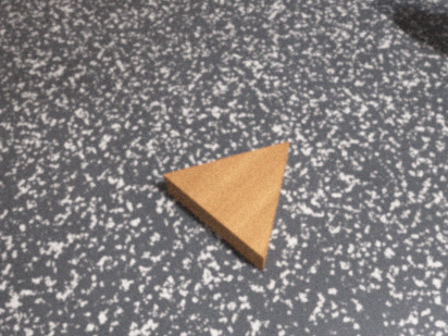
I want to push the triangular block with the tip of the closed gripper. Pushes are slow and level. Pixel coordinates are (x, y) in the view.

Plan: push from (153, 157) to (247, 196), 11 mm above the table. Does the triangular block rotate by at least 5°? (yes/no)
yes
